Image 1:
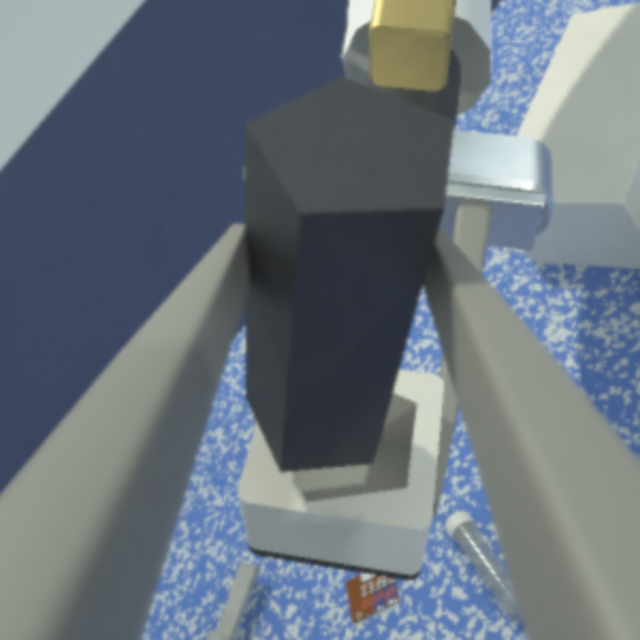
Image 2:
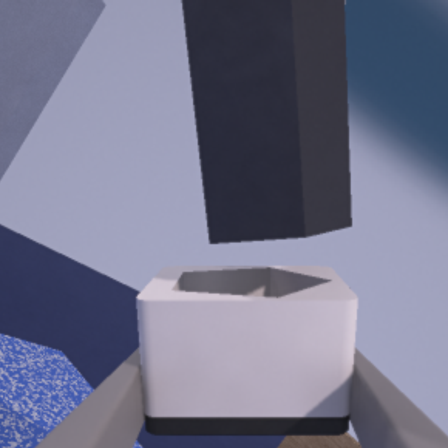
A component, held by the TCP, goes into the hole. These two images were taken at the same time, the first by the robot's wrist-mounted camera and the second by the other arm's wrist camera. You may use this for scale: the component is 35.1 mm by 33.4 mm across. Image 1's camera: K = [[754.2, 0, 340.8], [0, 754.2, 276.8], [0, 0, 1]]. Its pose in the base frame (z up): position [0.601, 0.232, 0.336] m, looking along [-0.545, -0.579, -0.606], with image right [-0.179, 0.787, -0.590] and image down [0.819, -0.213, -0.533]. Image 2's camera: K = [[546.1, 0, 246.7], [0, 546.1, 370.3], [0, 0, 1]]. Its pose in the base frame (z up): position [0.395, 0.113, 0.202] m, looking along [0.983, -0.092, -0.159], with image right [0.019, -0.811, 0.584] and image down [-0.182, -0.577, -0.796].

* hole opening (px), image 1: [346, 433]
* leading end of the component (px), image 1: [319, 411]
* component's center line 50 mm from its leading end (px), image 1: [338, 278]
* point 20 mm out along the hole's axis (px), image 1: [347, 388]
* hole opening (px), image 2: [247, 280]
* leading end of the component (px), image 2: [274, 234]
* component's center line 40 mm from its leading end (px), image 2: [260, 44]
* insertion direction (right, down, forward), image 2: [0.00, 0.94, 0.34]
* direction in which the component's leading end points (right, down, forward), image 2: [0.09, 0.95, 0.31]
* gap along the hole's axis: 10.9 mm
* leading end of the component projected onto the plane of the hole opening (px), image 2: [273, 279]
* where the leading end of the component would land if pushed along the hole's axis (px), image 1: [319, 435]

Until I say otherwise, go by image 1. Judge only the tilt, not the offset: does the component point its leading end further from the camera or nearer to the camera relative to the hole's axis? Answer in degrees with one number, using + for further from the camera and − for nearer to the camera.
2

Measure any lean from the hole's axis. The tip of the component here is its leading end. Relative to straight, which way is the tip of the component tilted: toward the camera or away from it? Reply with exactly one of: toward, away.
away

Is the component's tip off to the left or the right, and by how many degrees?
The left, 5°

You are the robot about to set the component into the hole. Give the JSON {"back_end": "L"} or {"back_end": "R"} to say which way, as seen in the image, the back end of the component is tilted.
{"back_end": "R"}

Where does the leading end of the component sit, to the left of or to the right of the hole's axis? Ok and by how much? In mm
left, 6.7 mm

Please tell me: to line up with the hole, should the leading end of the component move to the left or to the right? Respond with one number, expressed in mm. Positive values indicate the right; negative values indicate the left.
6.7

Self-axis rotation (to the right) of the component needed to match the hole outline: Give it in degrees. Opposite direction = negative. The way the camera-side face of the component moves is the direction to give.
0
